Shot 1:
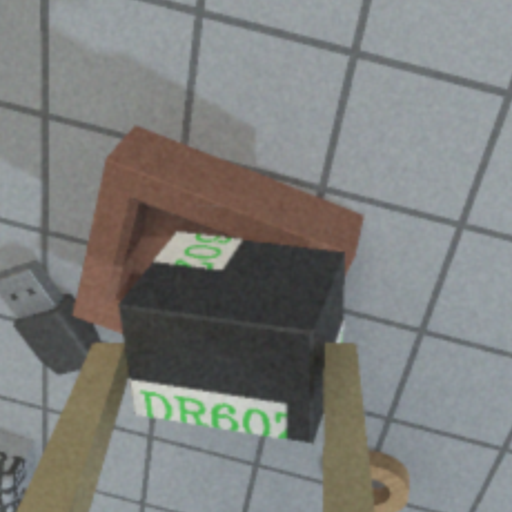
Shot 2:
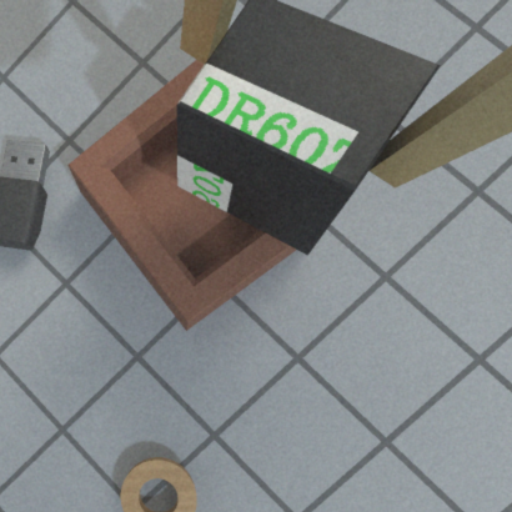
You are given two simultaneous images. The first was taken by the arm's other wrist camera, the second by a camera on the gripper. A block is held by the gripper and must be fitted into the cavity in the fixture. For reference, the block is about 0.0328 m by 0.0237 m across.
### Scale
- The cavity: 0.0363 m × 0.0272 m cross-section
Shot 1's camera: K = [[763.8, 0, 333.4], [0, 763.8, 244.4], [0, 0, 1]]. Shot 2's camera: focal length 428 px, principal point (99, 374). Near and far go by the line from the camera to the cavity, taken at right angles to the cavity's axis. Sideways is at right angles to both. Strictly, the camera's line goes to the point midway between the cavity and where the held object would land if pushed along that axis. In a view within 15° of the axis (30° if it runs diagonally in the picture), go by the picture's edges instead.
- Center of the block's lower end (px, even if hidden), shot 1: (262, 293)
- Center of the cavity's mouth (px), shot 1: (204, 288)
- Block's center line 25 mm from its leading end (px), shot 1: (219, 372)
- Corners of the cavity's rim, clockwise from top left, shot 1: (136, 206), (305, 271), (266, 361), (111, 303)
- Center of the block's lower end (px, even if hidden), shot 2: (270, 176)
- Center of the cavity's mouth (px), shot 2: (196, 186)
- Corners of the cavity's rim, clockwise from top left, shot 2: (109, 167), (196, 96), (289, 206), (195, 276)
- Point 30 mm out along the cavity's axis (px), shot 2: (205, 107)
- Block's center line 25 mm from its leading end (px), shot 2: (300, 89)
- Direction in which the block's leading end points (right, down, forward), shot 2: [0.18, 0.13, 0.98]
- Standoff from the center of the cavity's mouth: 8.1 mm
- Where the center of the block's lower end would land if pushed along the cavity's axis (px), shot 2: (262, 193)
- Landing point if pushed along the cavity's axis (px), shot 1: (271, 269)
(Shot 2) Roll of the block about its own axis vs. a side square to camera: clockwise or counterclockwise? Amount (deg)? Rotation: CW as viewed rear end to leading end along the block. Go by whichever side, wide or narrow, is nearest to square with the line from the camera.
Clockwise, 15°
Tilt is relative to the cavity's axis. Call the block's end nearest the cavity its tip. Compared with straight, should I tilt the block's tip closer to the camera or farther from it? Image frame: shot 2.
Farther from the camera.
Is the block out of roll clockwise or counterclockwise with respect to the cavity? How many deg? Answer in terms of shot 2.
Counterclockwise, 20°
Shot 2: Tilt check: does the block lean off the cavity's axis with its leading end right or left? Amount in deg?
Right, 2°
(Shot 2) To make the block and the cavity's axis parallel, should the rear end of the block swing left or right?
Right
